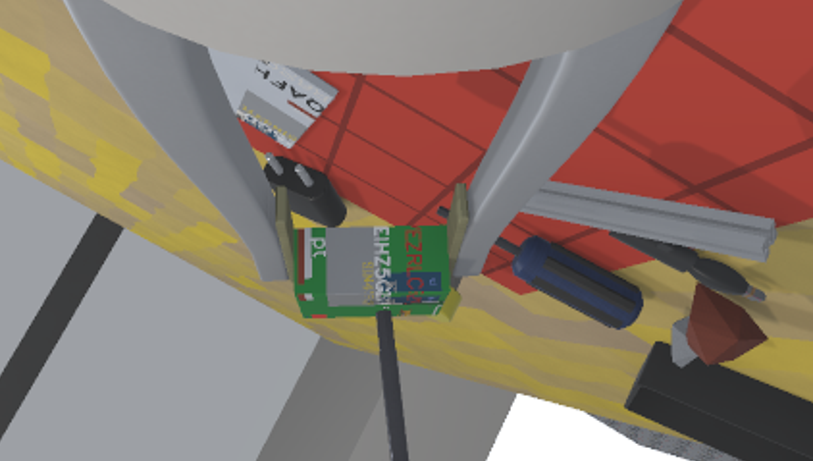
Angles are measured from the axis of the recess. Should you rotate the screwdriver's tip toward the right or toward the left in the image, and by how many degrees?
Toward the right, 4°
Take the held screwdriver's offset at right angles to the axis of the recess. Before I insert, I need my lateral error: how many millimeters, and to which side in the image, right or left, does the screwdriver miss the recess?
2.0 mm, right
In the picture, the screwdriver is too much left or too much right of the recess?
Too much right
